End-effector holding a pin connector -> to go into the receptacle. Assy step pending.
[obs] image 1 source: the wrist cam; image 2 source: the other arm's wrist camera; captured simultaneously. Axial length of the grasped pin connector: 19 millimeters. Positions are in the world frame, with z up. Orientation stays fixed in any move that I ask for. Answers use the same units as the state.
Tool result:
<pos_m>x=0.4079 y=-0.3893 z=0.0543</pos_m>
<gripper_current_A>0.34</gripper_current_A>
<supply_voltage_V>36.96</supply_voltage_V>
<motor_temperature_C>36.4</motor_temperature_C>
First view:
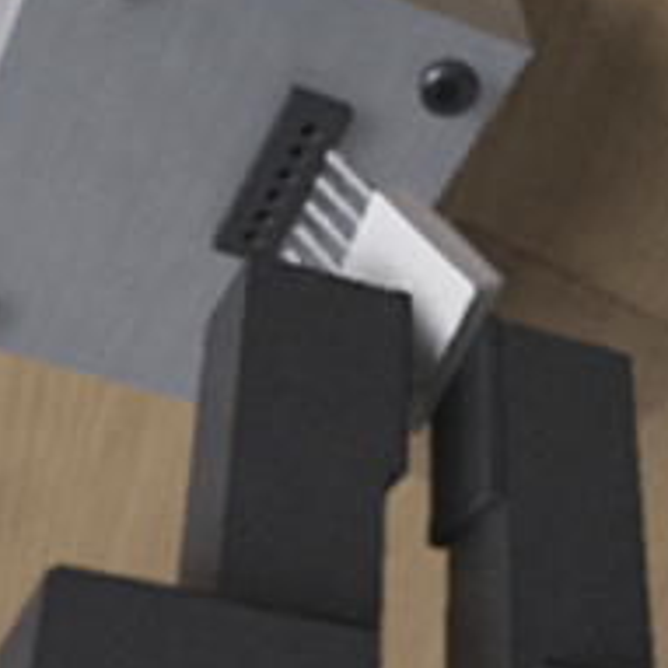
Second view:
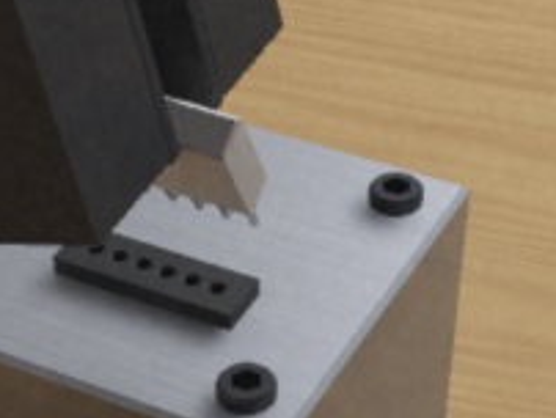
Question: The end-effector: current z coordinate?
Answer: 0.0543 m
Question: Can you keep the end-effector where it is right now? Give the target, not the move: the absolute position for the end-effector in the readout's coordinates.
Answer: x=0.4079 y=-0.3893 z=0.0543
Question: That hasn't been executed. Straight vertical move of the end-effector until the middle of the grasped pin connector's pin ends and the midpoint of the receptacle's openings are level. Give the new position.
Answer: x=0.4079 y=-0.3893 z=0.0456
